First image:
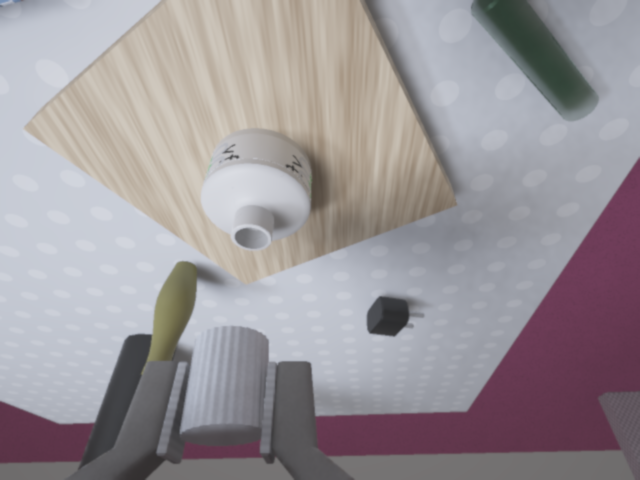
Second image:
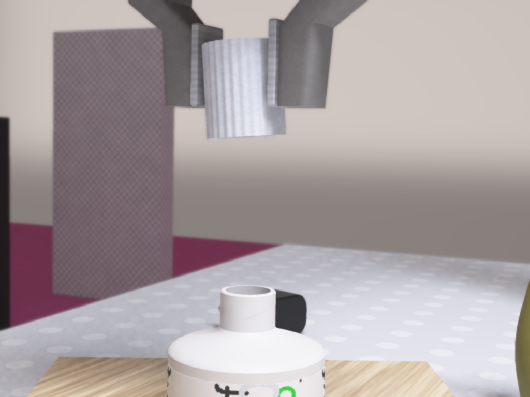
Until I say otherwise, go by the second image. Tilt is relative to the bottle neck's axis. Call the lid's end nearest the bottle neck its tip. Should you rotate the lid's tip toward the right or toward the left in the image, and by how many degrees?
Toward the left, 4°

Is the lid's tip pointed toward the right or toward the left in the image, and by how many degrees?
Toward the right, 4°

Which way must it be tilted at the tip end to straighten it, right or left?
left

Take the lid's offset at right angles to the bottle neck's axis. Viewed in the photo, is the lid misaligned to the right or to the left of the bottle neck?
Left

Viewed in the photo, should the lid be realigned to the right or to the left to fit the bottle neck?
Right

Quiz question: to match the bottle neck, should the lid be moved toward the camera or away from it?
Away from it

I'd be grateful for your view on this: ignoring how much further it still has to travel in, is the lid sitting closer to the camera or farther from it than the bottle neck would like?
closer

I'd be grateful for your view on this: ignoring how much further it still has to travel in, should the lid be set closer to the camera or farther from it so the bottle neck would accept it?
farther
